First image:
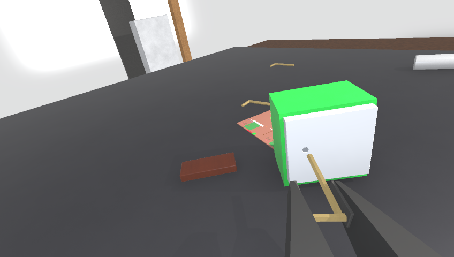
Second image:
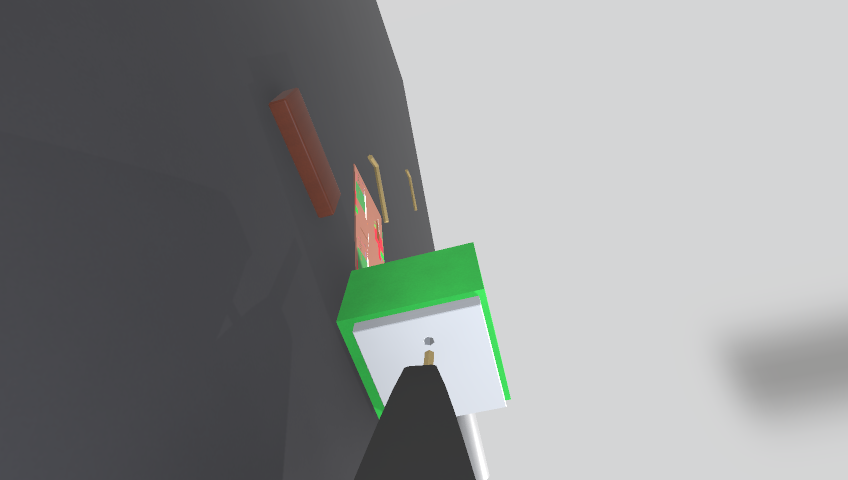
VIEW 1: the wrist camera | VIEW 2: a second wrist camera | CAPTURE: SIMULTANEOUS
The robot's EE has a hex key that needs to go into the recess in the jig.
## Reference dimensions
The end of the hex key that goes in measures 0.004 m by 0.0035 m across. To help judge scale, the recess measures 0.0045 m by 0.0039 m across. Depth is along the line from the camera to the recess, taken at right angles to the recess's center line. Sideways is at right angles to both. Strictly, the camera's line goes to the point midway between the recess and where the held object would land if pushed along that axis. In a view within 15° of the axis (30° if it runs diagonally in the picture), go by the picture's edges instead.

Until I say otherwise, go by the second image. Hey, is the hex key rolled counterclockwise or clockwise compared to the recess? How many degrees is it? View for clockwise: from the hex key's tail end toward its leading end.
Can't tell exactly from this view: somewhere between 18° clockwise and 12° counterclockwise. A closer look or another angle would help.
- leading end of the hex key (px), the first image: (309, 155)
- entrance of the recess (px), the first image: (305, 150)
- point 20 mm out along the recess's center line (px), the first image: (315, 168)
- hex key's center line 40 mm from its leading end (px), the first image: (334, 205)
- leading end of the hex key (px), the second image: (429, 353)
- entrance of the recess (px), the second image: (428, 341)
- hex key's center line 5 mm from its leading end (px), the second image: (428, 362)
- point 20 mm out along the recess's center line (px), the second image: (429, 377)
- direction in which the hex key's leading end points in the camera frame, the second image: [0.07, -0.45, 0.89]
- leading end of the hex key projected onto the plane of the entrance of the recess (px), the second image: (429, 342)
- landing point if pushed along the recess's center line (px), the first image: (306, 149)
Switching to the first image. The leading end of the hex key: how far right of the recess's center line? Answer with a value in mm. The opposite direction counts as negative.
+0.5
